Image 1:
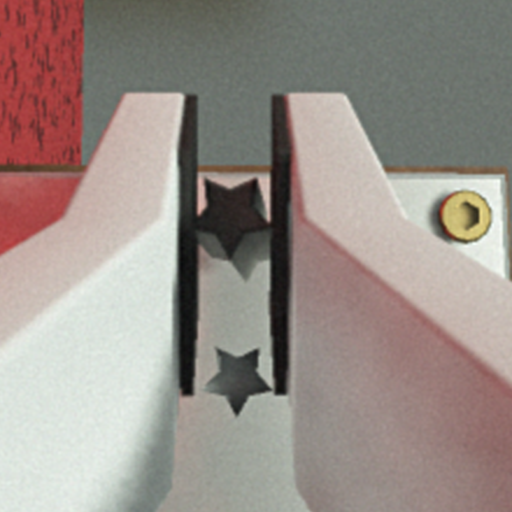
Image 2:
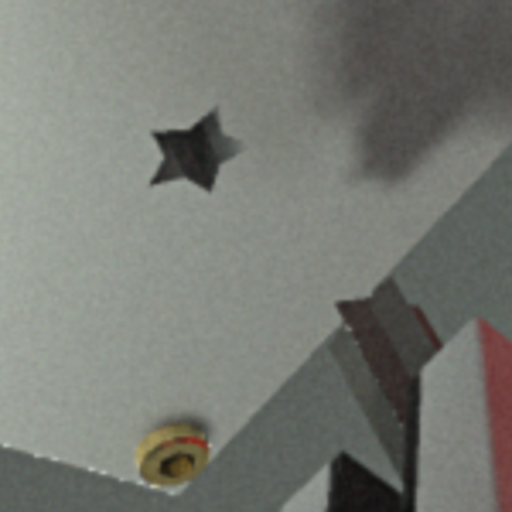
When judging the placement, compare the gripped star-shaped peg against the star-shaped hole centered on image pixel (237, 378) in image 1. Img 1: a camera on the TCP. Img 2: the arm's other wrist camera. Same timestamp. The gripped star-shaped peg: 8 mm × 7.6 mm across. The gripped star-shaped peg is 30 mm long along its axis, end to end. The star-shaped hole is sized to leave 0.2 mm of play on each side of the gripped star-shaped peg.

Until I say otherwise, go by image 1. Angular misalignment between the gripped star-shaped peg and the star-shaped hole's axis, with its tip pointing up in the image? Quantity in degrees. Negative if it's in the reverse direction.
-0.7

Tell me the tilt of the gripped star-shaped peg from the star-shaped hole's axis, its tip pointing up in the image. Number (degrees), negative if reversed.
-0.7

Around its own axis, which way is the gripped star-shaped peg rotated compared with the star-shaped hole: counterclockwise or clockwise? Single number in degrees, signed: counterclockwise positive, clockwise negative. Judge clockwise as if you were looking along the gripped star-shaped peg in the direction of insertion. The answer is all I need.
0.6

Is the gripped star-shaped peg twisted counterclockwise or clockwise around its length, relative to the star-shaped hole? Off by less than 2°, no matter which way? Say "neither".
neither

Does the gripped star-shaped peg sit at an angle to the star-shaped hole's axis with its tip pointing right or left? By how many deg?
2.1° right

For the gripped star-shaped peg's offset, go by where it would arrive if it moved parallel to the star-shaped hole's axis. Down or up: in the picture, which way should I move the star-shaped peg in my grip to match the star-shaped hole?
down

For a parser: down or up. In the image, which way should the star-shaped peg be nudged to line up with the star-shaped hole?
down
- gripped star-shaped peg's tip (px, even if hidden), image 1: [246, 246]
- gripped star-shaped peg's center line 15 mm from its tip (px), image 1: [239, 231]
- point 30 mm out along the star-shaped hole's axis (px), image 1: [230, 384]
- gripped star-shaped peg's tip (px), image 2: [368, 312]
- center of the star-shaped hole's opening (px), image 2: [196, 152]
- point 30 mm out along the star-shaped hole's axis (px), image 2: [329, 439]
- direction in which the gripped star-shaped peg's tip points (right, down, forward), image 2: [-0.43, -0.68, 0.59]
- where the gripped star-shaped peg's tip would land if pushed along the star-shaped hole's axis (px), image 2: [324, 225]
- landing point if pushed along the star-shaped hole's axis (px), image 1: [247, 253]
